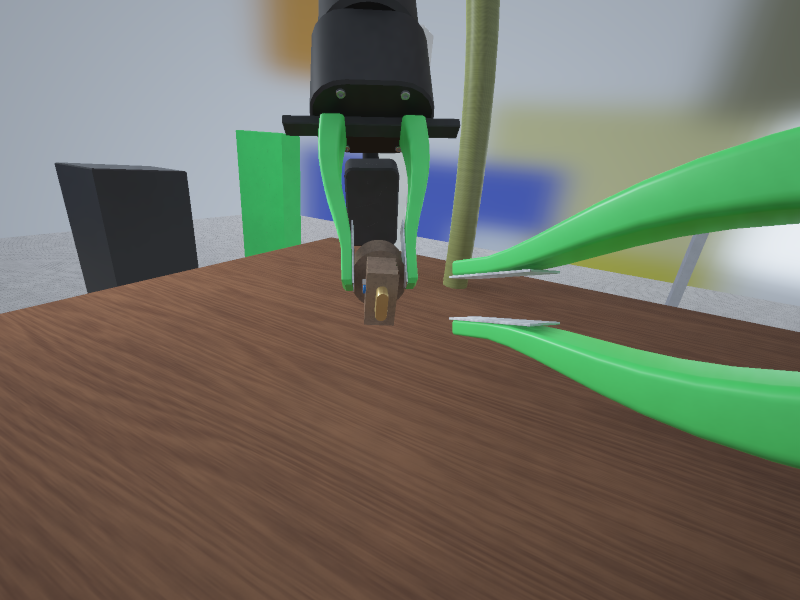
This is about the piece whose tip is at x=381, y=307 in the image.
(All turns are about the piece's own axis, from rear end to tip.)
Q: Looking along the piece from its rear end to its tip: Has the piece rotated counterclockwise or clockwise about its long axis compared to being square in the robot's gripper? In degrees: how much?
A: Counterclockwise, 5°
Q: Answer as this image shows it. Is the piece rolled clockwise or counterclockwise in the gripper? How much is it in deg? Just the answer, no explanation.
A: Clockwise, 5°
